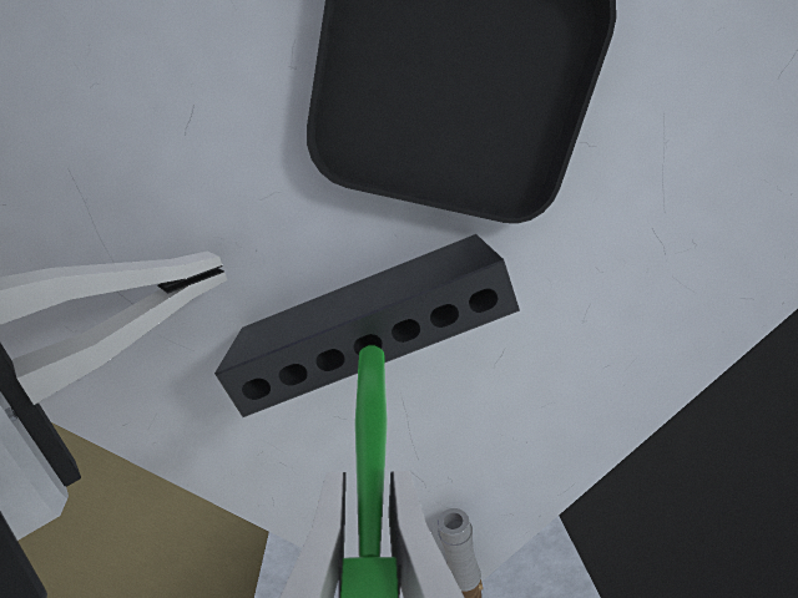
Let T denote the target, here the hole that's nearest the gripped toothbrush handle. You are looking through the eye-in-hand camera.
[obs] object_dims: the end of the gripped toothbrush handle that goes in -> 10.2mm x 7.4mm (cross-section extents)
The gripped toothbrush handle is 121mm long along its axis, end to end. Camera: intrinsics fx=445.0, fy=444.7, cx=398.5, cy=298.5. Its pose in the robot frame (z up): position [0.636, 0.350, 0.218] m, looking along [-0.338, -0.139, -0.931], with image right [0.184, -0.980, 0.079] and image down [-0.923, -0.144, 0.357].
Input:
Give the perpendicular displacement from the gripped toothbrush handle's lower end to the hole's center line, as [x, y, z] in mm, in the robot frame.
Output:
[-0.9, 1.3, 0.0]

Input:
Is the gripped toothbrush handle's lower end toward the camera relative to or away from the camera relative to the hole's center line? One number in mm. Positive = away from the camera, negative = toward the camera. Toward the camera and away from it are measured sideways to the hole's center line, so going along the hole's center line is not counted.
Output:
-0.6

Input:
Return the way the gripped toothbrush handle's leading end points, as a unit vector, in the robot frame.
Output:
[0.02, -0.02, -1.00]

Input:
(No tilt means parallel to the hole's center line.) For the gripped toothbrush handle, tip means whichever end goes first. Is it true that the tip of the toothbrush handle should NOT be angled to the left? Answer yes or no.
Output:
no

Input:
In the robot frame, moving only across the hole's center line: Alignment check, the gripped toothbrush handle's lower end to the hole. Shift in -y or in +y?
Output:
+y

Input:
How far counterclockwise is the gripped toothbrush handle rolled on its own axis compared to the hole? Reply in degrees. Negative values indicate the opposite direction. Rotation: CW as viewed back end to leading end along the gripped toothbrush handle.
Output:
-24

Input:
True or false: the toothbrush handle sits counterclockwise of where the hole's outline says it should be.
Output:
False.

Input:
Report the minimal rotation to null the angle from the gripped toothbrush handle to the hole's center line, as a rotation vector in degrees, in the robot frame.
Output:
[1, 1, 0]

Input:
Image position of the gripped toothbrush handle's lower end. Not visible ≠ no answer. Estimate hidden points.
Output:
(371, 350)

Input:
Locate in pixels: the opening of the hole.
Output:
(368, 345)

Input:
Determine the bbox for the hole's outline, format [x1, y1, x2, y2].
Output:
[353, 334, 382, 356]

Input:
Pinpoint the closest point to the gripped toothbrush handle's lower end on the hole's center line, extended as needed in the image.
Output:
(368, 352)

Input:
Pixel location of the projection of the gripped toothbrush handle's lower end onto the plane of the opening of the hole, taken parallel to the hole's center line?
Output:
(371, 344)

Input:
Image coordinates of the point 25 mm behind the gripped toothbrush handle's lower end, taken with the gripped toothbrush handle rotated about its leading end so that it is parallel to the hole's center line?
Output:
(373, 382)
